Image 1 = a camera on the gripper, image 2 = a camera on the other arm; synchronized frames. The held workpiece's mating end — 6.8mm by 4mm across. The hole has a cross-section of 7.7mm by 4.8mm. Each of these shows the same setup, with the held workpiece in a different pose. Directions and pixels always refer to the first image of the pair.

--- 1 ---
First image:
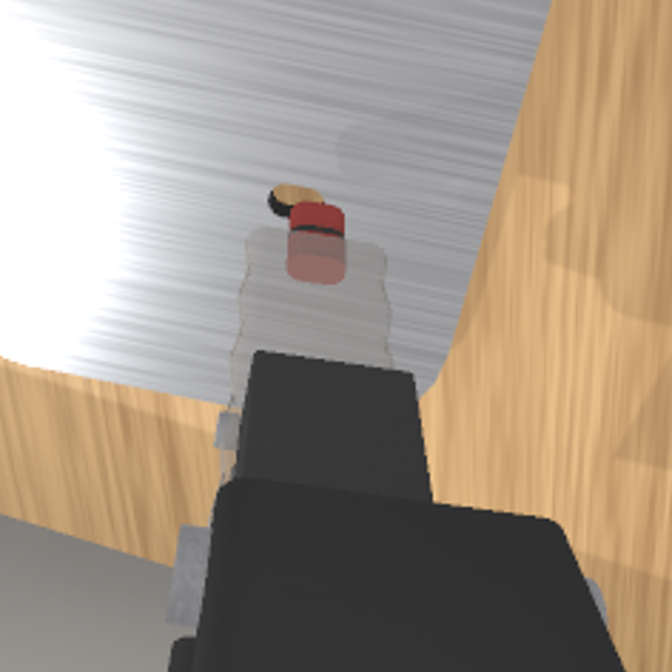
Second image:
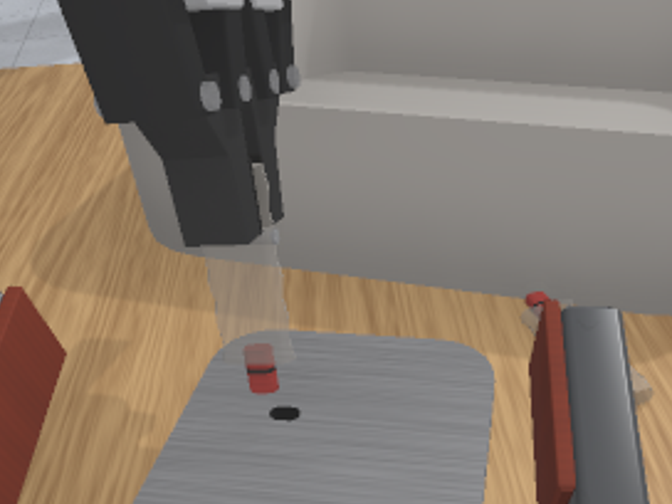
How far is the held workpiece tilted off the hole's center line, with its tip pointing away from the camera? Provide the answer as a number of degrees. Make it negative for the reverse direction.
-15
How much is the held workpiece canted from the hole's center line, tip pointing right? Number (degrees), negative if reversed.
-4
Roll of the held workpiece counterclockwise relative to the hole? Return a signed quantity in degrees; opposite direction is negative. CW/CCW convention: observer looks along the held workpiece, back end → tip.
1
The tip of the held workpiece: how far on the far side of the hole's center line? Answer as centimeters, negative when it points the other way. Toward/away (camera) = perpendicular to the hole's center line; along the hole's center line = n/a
-0.21
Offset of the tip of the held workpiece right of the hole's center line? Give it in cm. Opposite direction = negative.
0.29
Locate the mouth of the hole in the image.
(296, 203)
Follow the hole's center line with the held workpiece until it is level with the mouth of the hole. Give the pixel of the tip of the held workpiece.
(320, 192)

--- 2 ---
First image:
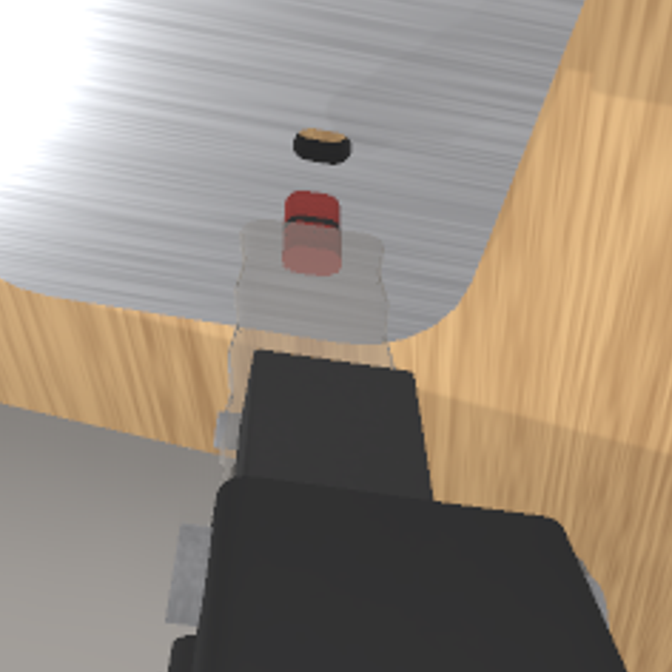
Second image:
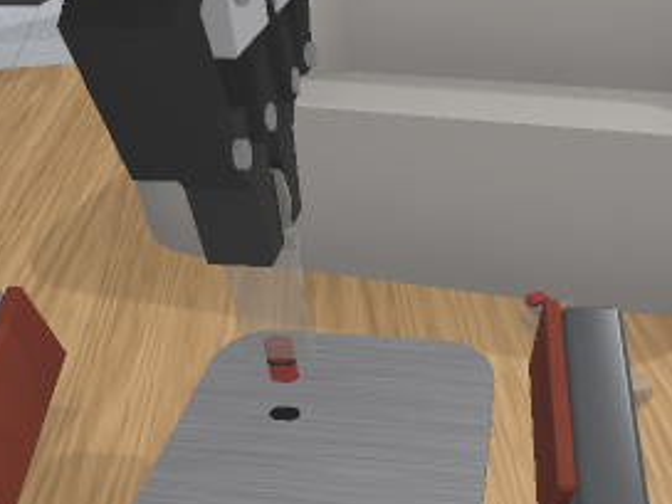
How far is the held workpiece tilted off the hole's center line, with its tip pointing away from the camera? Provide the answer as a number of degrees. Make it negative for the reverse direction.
-2
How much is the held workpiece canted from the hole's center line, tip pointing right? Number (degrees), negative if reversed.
-1
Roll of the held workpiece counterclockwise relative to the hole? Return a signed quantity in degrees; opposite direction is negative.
1
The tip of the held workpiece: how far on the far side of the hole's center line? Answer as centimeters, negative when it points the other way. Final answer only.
0.28
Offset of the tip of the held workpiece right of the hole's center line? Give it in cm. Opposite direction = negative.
-0.11
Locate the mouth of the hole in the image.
(322, 146)
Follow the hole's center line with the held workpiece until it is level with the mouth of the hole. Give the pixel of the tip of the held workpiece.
(313, 165)

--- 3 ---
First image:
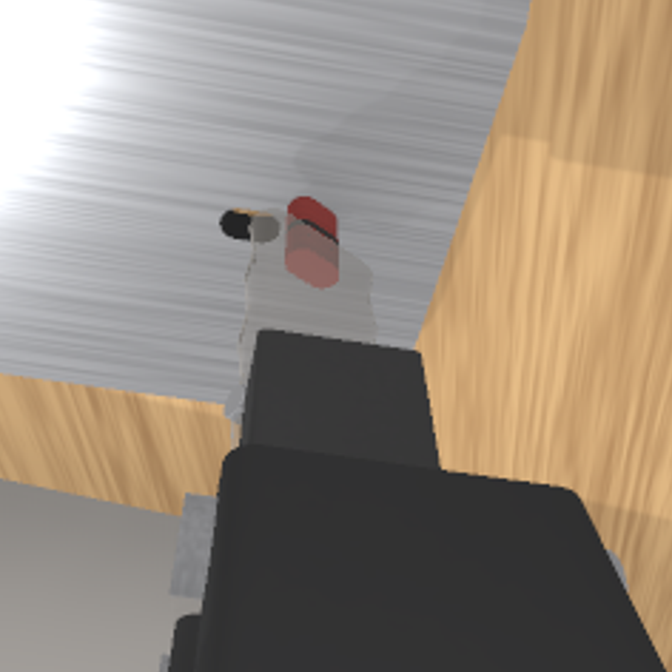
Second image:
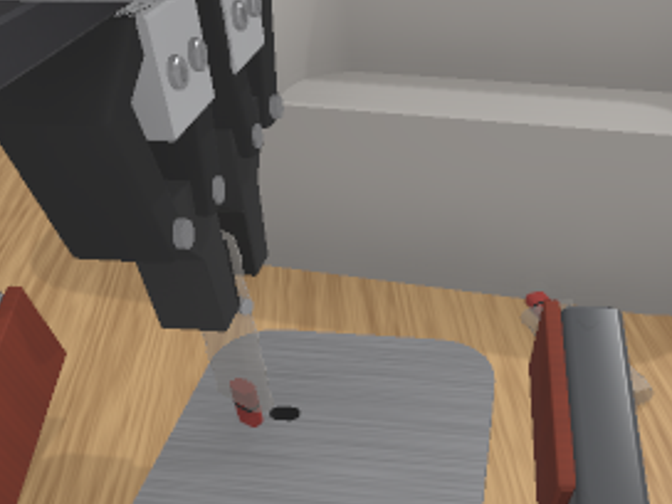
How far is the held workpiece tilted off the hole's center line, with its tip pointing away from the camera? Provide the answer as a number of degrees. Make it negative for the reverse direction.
0
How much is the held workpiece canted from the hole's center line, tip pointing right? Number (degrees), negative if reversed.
-1
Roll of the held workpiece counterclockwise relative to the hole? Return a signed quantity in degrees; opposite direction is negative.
-29
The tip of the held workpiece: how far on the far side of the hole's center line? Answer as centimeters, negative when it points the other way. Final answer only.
-0.29
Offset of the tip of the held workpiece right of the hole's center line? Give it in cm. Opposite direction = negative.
0.76
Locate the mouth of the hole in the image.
(250, 225)
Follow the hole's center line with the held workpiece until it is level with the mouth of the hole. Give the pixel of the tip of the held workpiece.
(312, 211)

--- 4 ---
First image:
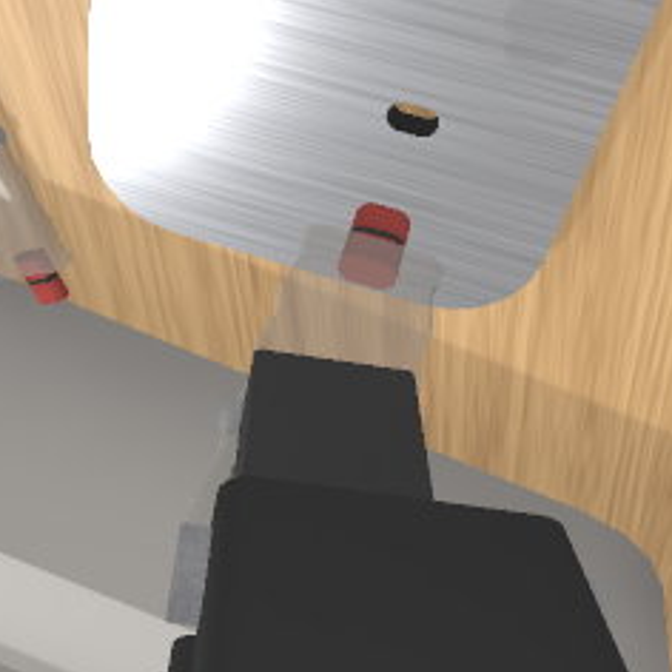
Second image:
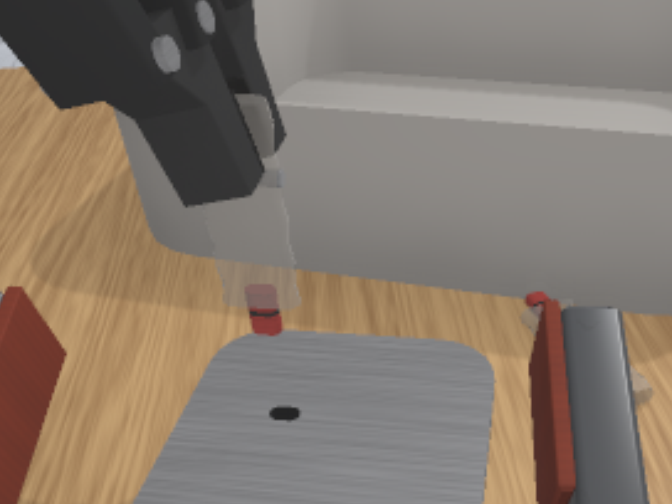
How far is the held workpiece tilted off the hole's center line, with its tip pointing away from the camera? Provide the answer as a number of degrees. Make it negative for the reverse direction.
0
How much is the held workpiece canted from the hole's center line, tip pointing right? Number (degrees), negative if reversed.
0
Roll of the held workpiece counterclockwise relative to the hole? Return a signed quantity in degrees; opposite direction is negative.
0
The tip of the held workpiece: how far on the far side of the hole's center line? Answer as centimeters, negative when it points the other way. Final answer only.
0.00
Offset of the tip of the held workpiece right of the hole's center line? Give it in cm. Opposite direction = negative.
0.01
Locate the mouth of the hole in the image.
(412, 119)
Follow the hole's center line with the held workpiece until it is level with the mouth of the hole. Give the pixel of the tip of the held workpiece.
(413, 119)
